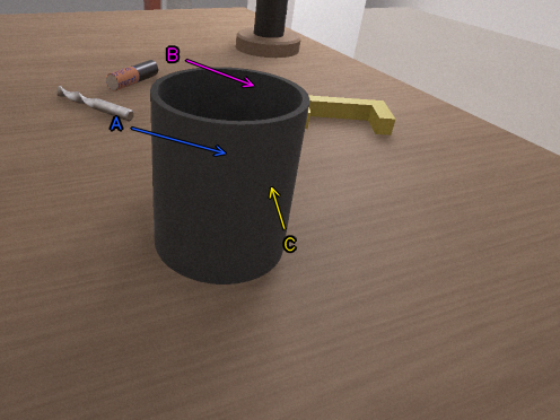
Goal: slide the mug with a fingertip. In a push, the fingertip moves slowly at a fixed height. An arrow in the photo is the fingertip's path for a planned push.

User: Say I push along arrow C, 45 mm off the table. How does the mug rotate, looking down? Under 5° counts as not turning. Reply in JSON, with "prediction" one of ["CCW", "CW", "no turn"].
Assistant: {"prediction": "CCW"}
